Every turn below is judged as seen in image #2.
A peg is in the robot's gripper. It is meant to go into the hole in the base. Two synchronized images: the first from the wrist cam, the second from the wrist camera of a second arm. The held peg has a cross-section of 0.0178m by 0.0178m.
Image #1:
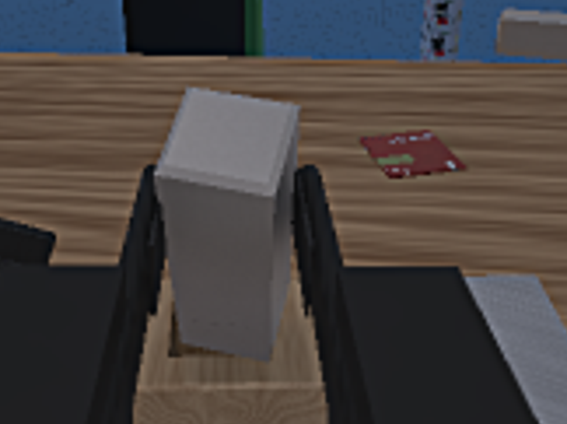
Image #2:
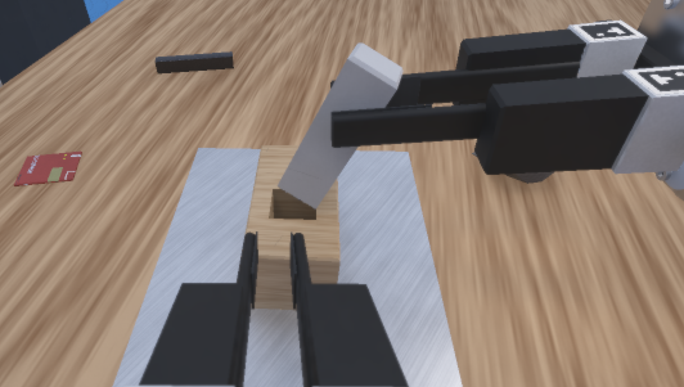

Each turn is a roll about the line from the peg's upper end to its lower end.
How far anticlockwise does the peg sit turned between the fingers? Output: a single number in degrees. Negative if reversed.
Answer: -14
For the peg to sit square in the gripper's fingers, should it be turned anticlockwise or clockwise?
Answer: anticlockwise
